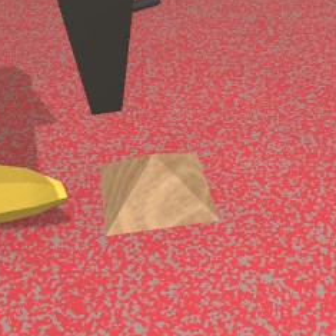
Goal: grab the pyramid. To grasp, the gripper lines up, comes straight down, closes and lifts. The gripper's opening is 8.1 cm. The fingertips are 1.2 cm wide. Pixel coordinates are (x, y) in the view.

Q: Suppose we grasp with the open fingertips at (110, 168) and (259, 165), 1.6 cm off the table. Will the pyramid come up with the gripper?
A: No.
